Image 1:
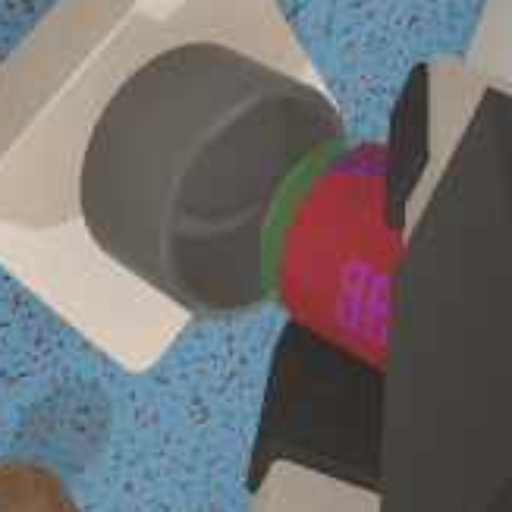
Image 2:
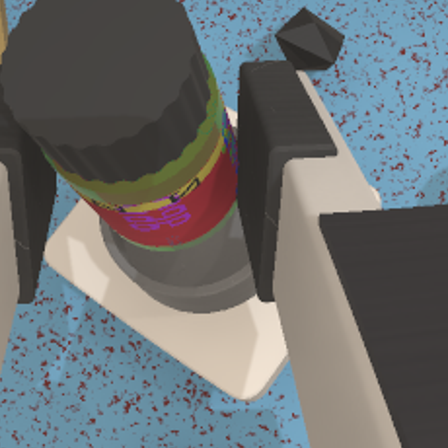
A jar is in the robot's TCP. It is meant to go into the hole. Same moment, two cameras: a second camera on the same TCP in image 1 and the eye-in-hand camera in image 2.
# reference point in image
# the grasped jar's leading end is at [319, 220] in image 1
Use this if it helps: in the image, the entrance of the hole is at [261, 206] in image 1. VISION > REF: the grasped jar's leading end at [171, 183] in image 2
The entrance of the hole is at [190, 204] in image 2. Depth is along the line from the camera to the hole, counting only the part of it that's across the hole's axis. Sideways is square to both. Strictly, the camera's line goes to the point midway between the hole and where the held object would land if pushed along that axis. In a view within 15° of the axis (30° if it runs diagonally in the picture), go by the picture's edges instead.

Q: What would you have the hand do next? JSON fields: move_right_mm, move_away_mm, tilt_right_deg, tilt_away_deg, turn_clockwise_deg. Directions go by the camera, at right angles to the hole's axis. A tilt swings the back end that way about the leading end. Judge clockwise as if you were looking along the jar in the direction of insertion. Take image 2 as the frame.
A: {"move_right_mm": 1.2, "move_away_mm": -1.7, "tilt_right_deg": 1, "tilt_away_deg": 0, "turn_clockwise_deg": 0}

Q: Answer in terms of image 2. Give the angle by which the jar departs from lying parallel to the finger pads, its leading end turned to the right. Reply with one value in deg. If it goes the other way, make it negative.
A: 13
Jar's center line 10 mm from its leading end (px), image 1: [377, 250]
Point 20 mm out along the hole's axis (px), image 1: [372, 267]
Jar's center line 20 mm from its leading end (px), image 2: [145, 139]
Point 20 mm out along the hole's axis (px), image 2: [170, 166]
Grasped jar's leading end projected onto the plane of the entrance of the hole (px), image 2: [180, 199]
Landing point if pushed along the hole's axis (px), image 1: [270, 193]
